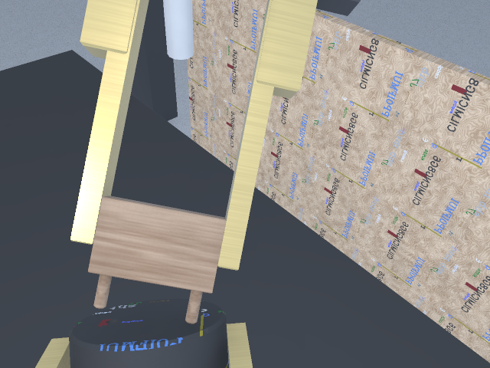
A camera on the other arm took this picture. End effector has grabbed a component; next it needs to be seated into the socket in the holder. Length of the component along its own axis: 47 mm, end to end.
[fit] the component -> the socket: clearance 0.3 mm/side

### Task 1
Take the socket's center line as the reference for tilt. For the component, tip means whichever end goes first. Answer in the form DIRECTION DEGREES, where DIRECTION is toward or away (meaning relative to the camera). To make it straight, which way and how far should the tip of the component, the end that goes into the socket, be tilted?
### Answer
toward 4

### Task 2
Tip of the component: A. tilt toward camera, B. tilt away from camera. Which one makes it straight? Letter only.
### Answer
A

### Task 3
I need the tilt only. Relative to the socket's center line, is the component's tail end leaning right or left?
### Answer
right

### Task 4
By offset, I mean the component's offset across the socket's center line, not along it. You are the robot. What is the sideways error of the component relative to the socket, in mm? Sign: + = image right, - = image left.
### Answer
-4 mm

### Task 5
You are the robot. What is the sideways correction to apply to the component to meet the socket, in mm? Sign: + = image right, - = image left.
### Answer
+4 mm

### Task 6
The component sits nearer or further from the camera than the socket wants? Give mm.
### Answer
Nearer, 15 mm.
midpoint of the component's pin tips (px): (145, 314)
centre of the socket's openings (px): (155, 317)
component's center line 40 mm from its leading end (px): (163, 224)
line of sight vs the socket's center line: 74°
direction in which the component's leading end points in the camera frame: [-0.19, 0.98, 0.00]
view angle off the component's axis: 70°
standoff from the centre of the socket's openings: 0.006 m
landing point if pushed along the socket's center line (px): (146, 329)
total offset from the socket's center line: 0.016 m
